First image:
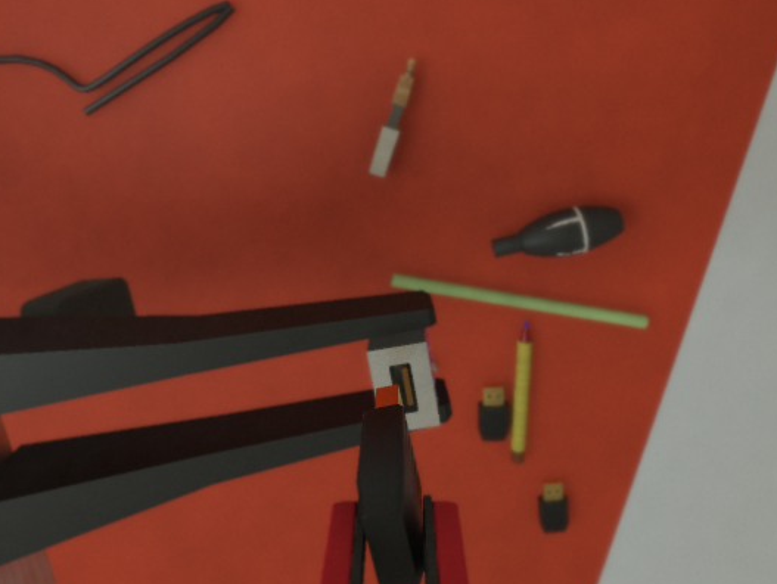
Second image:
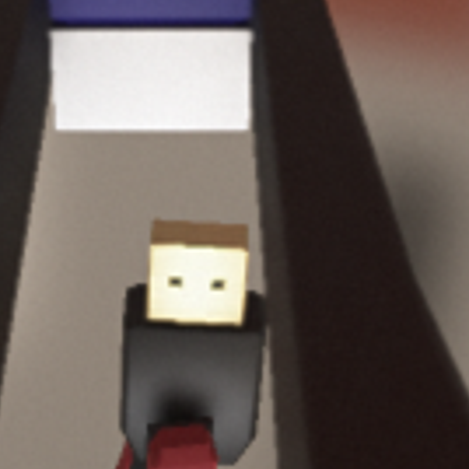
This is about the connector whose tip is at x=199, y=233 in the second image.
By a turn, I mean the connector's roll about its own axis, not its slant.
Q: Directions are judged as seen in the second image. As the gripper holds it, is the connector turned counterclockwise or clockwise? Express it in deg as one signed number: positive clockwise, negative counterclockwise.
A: +12

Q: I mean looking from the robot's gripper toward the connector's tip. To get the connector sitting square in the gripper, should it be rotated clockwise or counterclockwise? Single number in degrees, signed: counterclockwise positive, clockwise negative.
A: -12

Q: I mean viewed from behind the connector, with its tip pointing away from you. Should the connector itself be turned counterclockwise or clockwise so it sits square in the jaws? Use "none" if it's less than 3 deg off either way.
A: clockwise

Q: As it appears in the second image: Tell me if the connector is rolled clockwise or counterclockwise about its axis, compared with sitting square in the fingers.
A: clockwise
